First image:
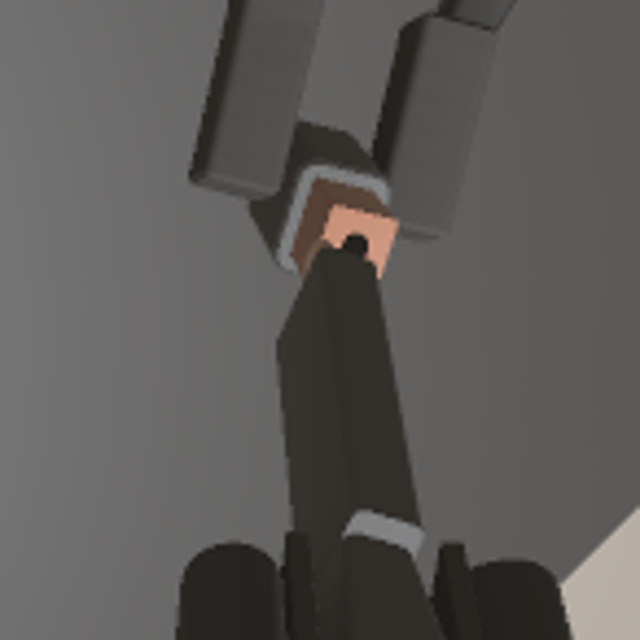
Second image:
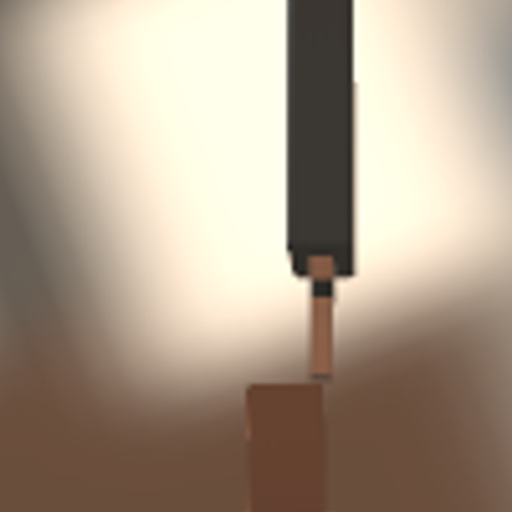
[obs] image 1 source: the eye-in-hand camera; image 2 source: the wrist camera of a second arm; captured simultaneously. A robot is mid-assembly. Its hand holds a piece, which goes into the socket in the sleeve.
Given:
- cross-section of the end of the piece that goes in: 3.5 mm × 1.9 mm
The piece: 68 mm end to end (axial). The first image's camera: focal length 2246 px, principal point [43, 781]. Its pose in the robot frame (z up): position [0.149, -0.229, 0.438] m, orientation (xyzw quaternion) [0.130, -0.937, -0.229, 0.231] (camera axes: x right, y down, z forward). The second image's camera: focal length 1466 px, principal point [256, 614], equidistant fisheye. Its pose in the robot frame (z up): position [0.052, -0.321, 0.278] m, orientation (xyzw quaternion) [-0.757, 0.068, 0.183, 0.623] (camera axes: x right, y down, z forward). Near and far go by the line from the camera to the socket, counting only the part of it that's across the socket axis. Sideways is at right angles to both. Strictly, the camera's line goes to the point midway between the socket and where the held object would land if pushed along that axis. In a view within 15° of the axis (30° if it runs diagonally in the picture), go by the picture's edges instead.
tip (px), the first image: [318, 256]
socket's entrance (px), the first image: [352, 255]
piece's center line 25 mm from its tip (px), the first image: [337, 398]
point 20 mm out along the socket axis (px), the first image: [395, 322]
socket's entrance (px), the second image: [284, 384]
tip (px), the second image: [321, 377]
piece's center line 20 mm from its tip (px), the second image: [322, 140]
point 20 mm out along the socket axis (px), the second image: [277, 133]
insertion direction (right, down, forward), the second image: [0.03, 0.99, 0.15]
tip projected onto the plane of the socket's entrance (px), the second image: [321, 383]
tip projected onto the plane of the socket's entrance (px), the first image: [317, 255]

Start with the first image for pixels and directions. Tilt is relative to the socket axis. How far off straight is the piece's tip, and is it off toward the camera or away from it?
6.1°, toward the camera

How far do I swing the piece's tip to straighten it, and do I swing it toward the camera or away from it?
6.1°, away from the camera

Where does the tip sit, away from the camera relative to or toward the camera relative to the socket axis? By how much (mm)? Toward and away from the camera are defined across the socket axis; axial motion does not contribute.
1.7 mm toward

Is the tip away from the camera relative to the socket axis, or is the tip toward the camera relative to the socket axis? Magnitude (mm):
1.7 mm toward

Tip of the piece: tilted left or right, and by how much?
Right by 9.7°

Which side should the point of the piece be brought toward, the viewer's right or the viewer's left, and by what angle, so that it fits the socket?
The viewer's left, 9.7°

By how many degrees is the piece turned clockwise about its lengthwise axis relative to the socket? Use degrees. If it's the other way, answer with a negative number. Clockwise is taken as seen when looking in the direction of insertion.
4.1

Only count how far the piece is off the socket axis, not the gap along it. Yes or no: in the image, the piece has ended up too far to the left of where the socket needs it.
Yes

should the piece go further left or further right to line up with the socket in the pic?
further right
